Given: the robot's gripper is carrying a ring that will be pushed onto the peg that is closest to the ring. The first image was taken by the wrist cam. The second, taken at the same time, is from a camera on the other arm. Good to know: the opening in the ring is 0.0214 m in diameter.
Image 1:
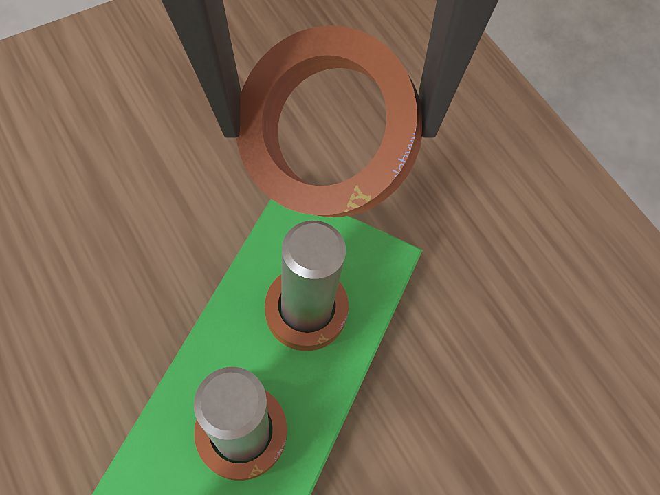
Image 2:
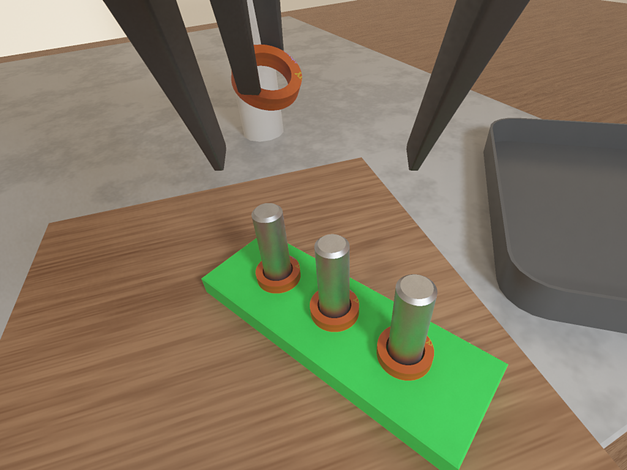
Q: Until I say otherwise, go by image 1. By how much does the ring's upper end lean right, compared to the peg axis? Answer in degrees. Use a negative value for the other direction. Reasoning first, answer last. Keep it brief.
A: Lower end at (334, 129)
10 mm back along its center line: (318, 117)
If it were straight, that would be at (339, 92)
The difference has a component of 18.2 px left
At about 6.2 px/mm, that's 18.2 / 6.2 = 2.9 mm
Its upper end leans asin(2.9 / 10) = 17° that way, so its lower end points right
Answer: -17
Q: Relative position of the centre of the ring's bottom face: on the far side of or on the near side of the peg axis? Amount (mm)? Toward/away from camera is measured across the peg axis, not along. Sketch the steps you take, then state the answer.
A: Image 1: lower end at (334, 129), peg at (314, 246)
Image 2: lower end at (265, 83), peg at (266, 210)
Let g be the gap along the axis, d the offset away from image 1's camera, and s the offset to the right in image 1
s ≈ 1.1 mm
In image 1 it looks 21.0 mm out along the axis: 0.42 g + 0.91 d - 0.01 s = 21.0
In image 2 it looks 57.5 mm out along the axis: 0.81 g + 0.32 d + 0.5 s = 57.5
Solving: g = 74.8 mm, d = -11.4 mm
Answer: 11.4 mm to the near side
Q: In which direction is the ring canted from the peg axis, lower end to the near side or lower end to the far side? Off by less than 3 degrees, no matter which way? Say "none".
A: Far side
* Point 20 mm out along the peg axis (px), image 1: (318, 214)
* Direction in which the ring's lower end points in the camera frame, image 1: [0.28, 0.00, 0.96]
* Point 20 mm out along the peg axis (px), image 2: (261, 182)
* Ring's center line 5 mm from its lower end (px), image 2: (267, 75)
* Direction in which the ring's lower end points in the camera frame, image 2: [-0.26, 0.37, 0.89]
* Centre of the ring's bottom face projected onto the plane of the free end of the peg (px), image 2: (284, 212)
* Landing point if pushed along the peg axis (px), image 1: (313, 283)
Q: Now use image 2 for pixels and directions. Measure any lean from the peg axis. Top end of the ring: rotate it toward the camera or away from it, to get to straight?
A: Away
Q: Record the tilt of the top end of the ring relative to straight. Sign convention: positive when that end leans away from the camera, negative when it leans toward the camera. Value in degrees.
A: -29°
